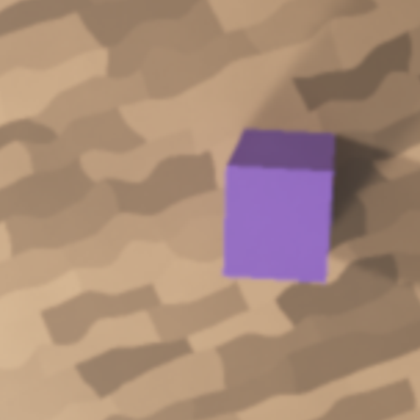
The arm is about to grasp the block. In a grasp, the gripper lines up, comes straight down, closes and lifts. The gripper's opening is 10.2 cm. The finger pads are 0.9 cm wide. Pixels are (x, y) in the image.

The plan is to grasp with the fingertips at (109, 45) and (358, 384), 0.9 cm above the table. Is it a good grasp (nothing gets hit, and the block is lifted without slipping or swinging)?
No.
